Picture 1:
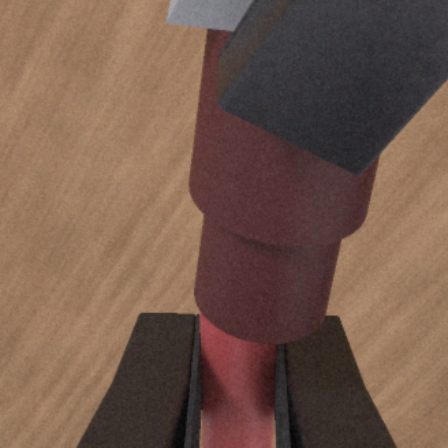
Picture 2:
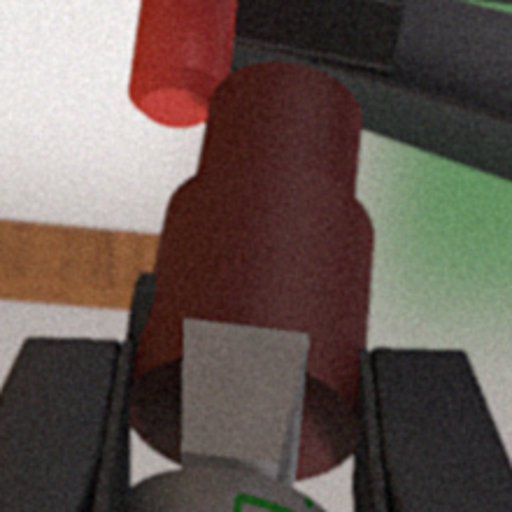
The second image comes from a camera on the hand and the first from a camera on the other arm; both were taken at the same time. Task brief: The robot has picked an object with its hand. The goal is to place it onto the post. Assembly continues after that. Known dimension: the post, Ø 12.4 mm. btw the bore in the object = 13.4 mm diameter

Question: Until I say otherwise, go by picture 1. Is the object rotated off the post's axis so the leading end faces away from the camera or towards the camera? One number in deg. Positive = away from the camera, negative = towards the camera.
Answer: -4
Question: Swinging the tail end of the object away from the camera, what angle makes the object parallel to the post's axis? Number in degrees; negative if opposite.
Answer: -4
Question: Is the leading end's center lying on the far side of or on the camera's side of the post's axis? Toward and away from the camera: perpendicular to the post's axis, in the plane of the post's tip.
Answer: Camera's side
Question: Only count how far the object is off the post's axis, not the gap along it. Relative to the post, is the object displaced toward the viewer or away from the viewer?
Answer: Toward the viewer
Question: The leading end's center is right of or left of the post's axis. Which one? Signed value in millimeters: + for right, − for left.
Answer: +3.0
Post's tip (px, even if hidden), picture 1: (239, 247)
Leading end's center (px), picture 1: (260, 299)
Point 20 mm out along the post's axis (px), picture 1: (241, 135)
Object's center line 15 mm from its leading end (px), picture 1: (275, 207)
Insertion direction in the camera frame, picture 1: [0.00, 0.88, 0.47]
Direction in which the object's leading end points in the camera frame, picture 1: [-0.12, 0.90, 0.41]
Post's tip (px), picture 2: (175, 109)
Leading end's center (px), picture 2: (285, 114)
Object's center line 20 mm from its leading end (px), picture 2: (266, 250)
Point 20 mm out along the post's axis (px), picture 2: (159, 255)
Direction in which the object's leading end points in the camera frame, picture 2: [0.12, -0.66, 0.74]
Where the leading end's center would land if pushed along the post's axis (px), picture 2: (286, 102)
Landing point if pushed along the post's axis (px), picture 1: (259, 309)
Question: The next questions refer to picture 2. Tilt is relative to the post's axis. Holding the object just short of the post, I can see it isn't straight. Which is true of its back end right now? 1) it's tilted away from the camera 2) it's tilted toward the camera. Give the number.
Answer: 2
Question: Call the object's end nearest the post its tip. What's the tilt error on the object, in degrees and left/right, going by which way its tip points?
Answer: 4° right
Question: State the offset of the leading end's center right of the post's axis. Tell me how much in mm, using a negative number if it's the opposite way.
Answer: +13.1
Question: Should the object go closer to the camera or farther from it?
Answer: Farther
